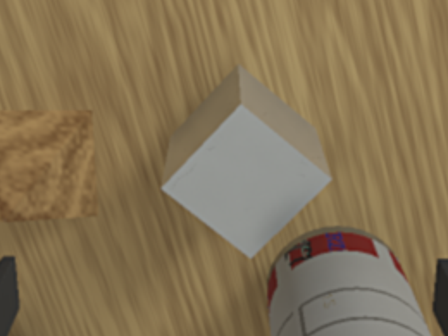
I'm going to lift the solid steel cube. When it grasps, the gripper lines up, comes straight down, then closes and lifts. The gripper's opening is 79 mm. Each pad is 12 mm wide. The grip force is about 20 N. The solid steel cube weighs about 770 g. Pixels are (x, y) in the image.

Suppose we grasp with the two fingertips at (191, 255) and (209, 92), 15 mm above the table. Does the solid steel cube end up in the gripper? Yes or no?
No
